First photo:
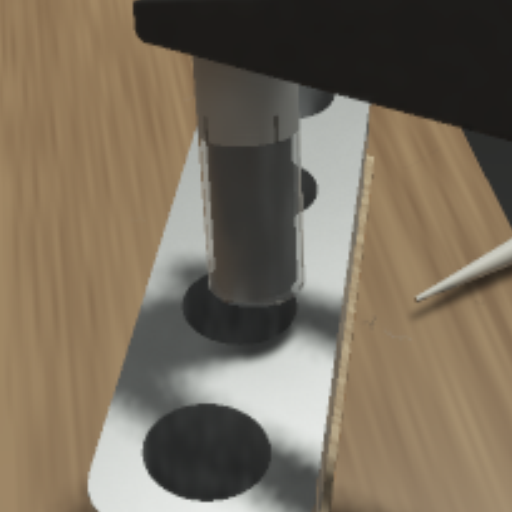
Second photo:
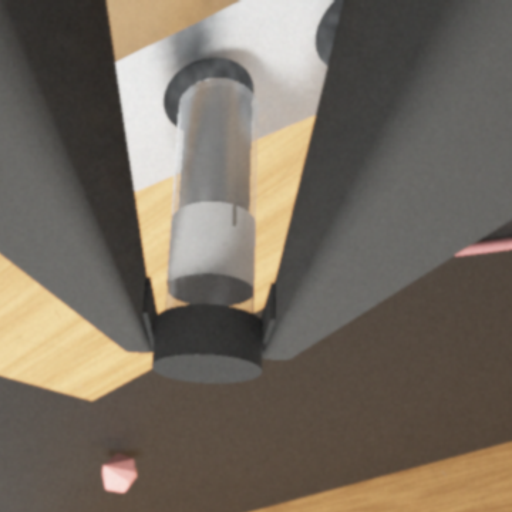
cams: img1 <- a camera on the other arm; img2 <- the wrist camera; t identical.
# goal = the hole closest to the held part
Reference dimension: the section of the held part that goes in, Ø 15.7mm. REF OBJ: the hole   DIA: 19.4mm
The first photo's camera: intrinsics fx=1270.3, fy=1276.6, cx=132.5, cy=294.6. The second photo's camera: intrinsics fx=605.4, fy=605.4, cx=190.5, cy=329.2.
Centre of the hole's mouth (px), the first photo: [239, 305]
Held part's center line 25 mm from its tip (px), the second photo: [213, 214]

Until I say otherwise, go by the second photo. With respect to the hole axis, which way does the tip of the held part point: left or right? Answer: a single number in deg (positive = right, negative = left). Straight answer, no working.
14

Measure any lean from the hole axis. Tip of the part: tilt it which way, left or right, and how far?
14° to the left
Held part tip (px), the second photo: [218, 103]

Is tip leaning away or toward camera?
toward

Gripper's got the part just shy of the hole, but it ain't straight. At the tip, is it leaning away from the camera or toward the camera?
Toward
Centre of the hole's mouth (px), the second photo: [208, 98]
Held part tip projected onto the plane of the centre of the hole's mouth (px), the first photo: [256, 316]
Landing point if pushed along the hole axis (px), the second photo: [213, 82]
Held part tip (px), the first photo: [256, 288]
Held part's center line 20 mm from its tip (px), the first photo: [250, 172]

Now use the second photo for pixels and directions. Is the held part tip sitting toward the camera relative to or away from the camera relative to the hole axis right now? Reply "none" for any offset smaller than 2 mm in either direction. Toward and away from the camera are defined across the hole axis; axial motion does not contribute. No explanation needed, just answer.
Toward

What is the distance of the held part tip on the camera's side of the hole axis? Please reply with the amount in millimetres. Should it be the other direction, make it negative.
3.5
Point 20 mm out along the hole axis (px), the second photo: [226, 167]
